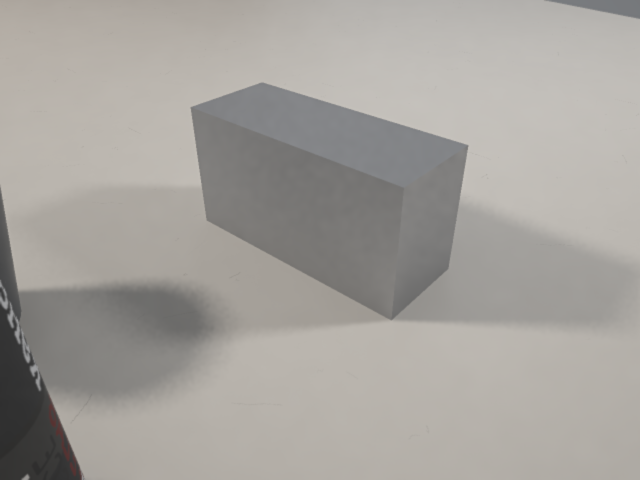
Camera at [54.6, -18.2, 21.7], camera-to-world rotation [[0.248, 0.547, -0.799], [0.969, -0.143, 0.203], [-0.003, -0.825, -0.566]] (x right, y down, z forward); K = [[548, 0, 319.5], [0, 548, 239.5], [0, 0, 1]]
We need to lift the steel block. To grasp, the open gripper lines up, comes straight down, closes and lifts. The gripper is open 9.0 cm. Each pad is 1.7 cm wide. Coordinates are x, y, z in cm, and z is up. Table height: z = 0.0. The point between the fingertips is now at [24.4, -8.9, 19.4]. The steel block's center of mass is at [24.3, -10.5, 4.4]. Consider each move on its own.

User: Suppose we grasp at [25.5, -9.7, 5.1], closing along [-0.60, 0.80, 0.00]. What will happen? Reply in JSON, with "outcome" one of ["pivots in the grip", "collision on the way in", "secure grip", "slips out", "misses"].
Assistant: {"outcome": "slips out"}

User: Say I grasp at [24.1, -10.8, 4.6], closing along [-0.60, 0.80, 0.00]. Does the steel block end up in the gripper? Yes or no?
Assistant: No

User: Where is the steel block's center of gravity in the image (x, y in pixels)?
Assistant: [319, 187]
